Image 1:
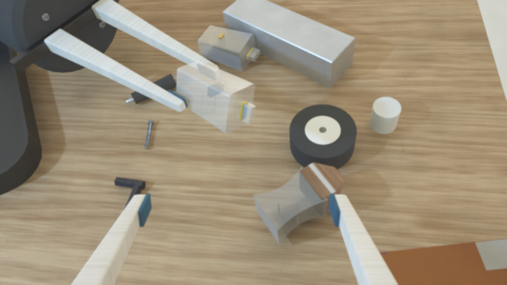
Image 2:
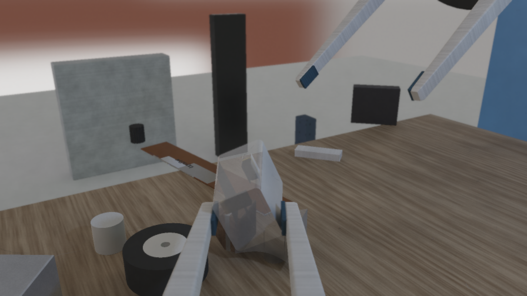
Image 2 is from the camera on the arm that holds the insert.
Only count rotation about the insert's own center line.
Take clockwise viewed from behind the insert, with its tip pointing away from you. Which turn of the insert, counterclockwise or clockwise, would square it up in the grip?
Clockwise
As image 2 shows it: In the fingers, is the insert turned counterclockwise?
Yes
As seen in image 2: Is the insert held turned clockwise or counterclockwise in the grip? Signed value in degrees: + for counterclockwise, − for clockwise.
24
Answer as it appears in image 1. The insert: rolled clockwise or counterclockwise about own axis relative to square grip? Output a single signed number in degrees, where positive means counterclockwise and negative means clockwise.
-24
